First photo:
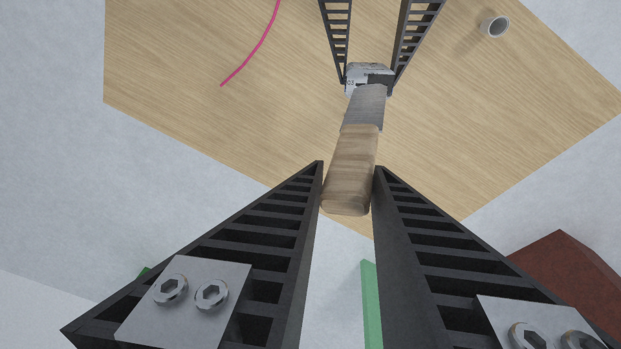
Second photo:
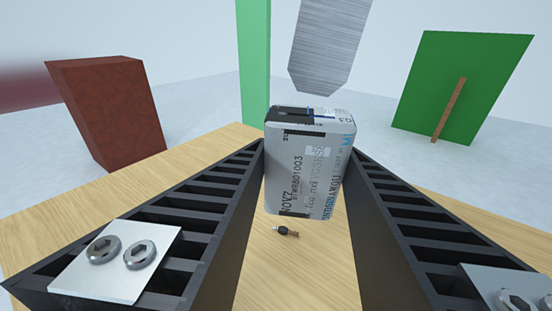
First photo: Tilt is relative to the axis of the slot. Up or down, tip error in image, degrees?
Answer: Up 13°
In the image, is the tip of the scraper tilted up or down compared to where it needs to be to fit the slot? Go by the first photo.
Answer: up
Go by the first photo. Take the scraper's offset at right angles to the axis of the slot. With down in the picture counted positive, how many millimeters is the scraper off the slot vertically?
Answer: -3 mm
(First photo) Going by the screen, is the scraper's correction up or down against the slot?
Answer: The correction is down on the screen.
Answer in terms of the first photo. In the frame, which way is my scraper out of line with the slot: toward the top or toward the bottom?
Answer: top
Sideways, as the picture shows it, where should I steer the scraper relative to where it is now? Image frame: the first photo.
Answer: Further right
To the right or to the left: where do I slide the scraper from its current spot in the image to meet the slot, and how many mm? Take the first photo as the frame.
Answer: To the right, 1 mm
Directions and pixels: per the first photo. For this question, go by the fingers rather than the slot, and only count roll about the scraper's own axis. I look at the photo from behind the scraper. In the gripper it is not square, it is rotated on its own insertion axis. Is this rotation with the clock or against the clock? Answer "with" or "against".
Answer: against
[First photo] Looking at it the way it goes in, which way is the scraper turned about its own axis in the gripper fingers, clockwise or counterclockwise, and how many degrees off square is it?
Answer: 10° counterclockwise
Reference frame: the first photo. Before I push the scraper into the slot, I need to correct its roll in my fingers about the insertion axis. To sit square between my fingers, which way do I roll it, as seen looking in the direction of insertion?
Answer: Clockwise
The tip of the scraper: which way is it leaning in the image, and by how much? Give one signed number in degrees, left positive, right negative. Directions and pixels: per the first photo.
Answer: -8°
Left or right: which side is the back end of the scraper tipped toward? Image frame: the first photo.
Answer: Left
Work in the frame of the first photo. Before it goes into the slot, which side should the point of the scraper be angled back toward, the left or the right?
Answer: It should be angled back toward the left.
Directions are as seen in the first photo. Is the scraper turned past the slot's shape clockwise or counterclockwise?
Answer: counterclockwise
